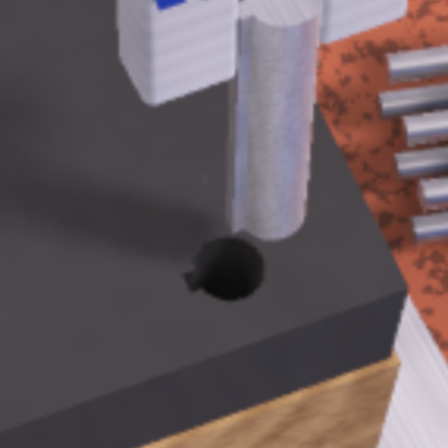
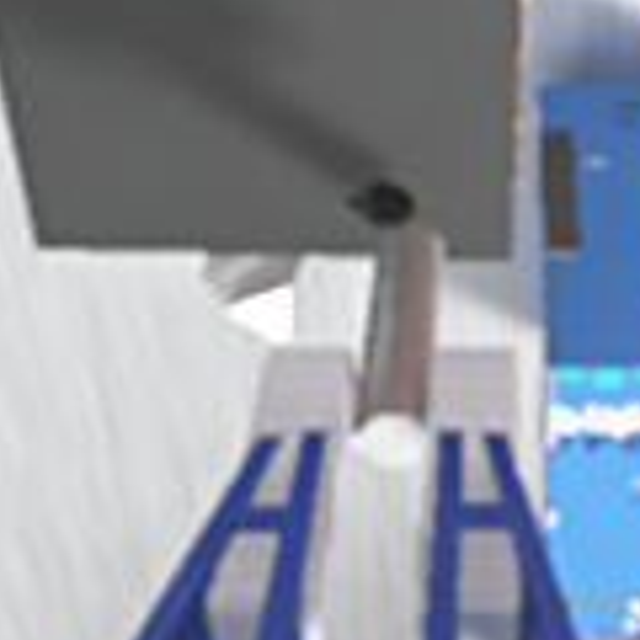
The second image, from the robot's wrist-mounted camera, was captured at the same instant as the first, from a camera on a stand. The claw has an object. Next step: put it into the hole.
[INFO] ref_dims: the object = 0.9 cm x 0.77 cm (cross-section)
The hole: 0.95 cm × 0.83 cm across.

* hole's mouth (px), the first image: (228, 268)
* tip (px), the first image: (270, 210)
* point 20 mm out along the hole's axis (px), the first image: (237, 184)
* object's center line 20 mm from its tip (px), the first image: (276, 106)
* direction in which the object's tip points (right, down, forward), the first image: [0.03, 0.56, 0.83]
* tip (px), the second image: (415, 248)
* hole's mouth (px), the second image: (385, 206)
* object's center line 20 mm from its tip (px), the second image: (406, 339)
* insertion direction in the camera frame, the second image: [-0.02, -0.60, 0.80]
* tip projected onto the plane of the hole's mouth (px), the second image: (419, 204)
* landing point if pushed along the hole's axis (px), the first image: (265, 251)

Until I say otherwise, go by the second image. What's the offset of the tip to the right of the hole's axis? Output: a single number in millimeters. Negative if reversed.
+5

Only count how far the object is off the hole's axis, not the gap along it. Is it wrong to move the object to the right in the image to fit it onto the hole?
Yes

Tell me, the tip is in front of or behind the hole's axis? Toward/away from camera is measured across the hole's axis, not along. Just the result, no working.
in front

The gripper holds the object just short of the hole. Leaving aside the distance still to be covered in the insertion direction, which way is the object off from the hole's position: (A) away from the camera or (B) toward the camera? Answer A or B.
B

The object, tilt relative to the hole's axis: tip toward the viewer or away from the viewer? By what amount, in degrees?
5° away

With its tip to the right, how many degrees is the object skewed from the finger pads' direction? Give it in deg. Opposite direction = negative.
0

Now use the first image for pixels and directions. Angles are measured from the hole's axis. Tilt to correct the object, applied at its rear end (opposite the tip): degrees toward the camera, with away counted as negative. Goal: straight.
5°

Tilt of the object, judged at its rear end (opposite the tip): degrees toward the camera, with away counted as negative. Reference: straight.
-5°
